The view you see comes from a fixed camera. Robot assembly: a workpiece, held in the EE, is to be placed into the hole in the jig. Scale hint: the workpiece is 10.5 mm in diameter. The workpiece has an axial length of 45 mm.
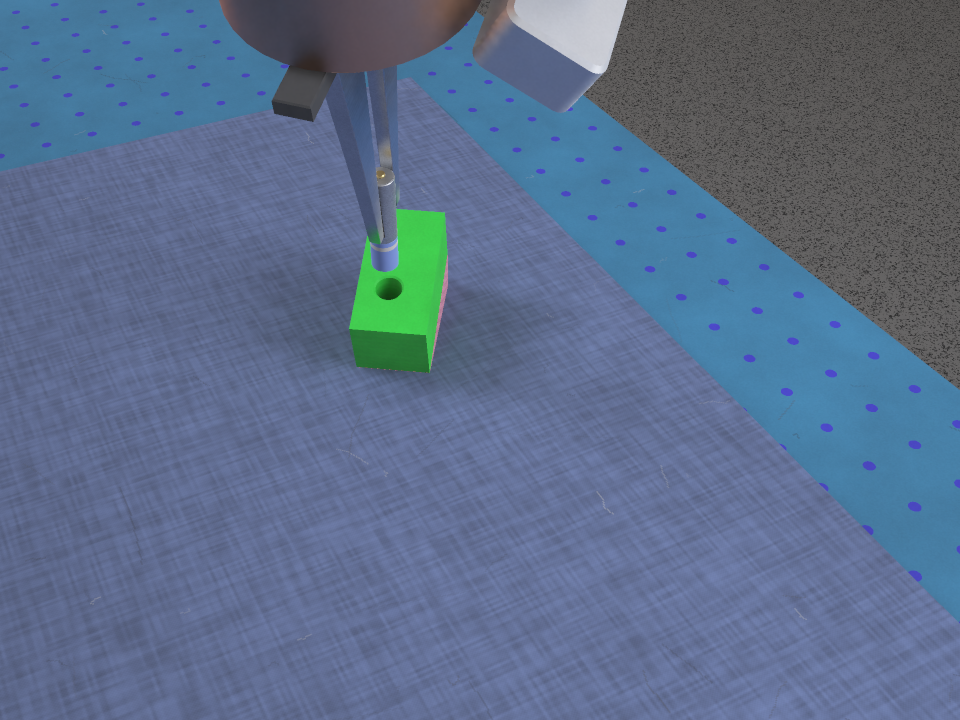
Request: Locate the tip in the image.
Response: (385, 262)
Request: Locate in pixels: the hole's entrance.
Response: (388, 287)
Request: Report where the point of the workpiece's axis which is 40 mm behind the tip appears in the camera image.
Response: (380, 184)
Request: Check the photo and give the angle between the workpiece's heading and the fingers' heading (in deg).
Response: 8.6°
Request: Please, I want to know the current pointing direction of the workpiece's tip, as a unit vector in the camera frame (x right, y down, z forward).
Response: [-0.02, 0.65, 0.76]
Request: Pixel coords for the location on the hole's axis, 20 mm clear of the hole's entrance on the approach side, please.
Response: (384, 257)
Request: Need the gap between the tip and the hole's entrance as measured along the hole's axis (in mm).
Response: 19.7 mm
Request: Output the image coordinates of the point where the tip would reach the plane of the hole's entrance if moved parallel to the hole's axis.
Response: (389, 292)
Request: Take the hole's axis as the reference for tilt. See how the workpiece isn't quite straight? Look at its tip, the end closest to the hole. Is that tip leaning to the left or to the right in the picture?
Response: Left
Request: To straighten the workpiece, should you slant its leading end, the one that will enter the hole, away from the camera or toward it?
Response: away
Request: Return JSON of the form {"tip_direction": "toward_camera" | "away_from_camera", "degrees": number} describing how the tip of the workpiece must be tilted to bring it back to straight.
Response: {"tip_direction": "away_from_camera", "degrees": 8.0}
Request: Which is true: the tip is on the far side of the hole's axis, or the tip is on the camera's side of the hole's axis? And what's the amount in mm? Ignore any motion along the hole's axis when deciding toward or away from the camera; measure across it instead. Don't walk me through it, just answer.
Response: Camera's side, 2.2 mm
